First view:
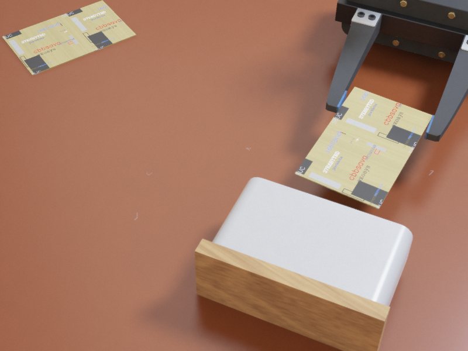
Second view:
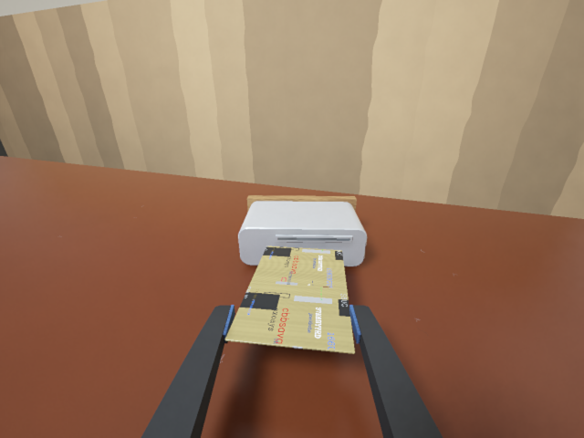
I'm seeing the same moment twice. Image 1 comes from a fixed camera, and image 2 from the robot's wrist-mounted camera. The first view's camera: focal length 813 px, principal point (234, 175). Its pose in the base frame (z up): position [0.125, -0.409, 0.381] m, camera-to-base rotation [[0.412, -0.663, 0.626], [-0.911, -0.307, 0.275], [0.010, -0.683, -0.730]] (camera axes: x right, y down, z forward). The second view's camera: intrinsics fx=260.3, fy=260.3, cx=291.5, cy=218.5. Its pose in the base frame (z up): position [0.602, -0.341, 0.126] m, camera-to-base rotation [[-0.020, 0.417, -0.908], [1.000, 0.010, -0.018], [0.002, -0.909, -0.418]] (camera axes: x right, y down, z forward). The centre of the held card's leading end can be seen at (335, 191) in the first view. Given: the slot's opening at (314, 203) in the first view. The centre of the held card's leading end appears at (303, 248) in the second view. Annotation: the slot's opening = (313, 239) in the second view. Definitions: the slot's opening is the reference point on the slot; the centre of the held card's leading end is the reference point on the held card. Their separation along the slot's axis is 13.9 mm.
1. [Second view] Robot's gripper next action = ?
Tilt the held card's rear end 5 degrees right and 3 degrees farther from the camera, pivoting on its tip. Shift the held card 7.9 mm right and 0.9 mm farther from the camera. Then guide it straight in.
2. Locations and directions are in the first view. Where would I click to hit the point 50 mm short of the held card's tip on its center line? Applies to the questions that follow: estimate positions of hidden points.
(370, 136)
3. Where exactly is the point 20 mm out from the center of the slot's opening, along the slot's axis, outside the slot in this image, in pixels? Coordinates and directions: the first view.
(326, 180)
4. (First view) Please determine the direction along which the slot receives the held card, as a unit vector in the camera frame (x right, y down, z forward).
[-0.41, 0.66, -0.63]
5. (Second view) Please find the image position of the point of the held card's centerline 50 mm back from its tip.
(296, 292)
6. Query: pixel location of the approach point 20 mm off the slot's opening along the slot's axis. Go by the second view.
(315, 253)
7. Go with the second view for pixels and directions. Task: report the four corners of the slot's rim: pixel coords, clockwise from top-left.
(278, 237), (349, 238), (349, 240), (278, 240)
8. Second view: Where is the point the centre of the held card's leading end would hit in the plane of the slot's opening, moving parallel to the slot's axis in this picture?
(303, 239)
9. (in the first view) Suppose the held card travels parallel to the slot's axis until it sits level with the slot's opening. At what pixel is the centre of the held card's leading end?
(327, 207)
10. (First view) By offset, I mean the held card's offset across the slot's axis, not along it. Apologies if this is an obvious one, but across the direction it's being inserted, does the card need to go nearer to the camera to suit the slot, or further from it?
further
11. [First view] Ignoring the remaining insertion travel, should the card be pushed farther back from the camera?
Yes.
